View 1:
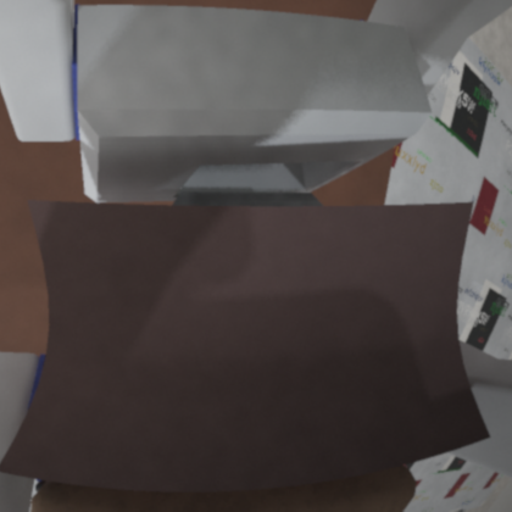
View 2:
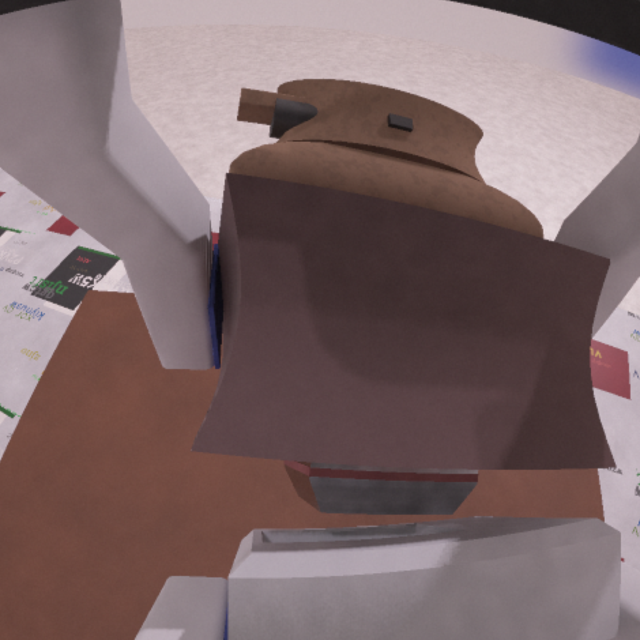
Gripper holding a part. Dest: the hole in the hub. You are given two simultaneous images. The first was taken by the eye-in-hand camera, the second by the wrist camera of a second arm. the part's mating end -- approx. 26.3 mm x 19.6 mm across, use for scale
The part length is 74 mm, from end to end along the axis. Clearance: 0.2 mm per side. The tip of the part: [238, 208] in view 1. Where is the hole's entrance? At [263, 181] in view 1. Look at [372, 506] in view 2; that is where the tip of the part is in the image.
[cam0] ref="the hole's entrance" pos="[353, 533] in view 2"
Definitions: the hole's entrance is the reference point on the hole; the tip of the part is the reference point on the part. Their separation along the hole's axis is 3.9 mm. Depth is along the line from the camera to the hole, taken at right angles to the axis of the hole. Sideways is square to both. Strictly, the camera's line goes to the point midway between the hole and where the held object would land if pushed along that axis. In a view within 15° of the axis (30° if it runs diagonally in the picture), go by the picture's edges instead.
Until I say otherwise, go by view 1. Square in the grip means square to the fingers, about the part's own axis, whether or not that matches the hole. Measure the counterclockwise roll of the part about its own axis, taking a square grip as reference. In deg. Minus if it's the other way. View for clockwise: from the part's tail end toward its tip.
+7

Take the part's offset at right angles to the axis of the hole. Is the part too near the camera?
No

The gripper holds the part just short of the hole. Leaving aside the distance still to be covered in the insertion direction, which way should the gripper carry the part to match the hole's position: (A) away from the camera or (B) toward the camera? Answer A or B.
B

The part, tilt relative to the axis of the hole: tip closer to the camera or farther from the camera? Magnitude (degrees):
10 degrees farther

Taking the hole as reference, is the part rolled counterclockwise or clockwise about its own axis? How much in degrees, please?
7 degrees counterclockwise

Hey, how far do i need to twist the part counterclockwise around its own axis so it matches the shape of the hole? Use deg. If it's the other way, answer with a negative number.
-7

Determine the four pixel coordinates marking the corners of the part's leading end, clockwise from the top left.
[181, 191], [311, 192], [283, 222], [175, 221]

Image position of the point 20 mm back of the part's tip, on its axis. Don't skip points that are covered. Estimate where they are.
[240, 327]

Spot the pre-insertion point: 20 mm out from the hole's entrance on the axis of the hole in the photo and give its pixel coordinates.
[274, 301]

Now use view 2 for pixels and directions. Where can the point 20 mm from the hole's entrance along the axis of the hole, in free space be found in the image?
[349, 405]

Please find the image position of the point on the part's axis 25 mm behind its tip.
[384, 352]

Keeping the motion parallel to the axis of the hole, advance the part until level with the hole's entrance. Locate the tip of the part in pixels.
[372, 530]

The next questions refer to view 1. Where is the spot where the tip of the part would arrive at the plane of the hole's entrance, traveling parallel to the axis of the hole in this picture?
[236, 186]

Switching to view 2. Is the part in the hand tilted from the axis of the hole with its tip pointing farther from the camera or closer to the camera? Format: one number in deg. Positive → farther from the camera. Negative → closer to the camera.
+7

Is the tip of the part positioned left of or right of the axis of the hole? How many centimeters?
0.30 cm right

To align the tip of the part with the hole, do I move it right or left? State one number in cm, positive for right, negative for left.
-0.30
